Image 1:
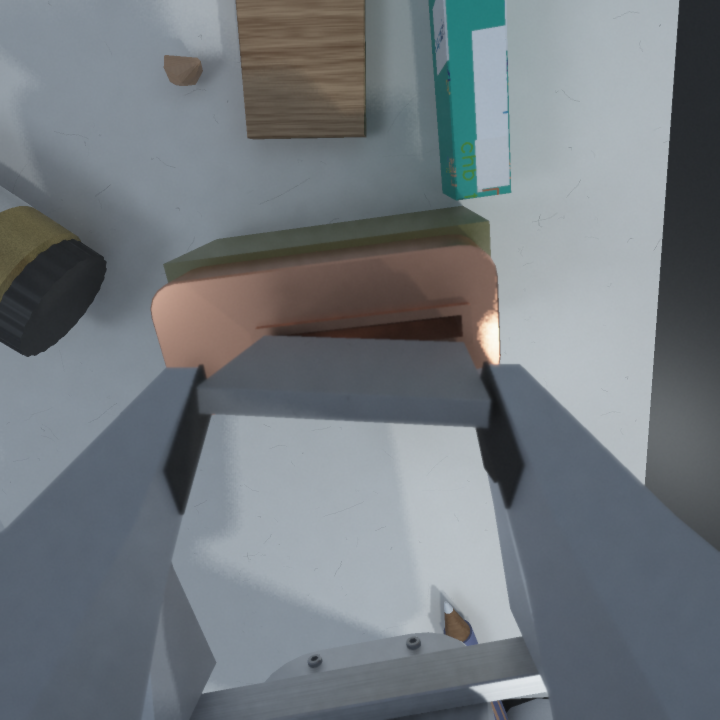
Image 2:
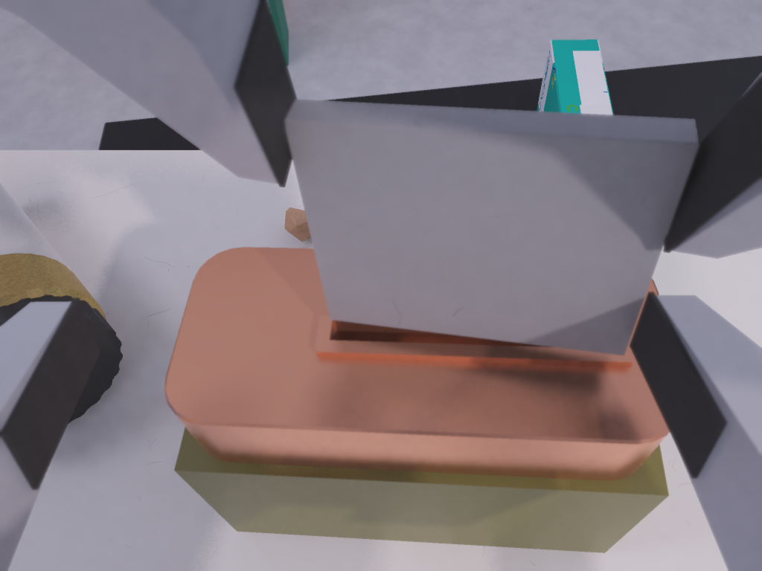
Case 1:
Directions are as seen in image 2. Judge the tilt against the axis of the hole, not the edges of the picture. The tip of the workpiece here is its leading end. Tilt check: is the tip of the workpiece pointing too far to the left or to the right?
right

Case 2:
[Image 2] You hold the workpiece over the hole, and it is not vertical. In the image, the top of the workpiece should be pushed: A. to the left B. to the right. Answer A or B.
B

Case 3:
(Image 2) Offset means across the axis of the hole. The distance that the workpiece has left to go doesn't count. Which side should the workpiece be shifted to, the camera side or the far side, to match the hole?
The far side, 1.9 mm.

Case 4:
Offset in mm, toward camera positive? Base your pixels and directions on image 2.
1.9 mm

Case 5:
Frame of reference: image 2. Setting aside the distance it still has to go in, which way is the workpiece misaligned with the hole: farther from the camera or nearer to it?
Nearer

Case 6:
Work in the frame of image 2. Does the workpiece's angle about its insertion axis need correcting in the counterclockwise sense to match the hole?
Yes.

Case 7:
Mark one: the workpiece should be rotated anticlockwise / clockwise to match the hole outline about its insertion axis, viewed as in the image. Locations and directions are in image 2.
anticlockwise

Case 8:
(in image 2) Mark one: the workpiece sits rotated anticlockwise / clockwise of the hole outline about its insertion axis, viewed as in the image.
clockwise

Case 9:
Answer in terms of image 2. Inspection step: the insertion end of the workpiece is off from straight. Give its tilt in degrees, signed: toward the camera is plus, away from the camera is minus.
7°
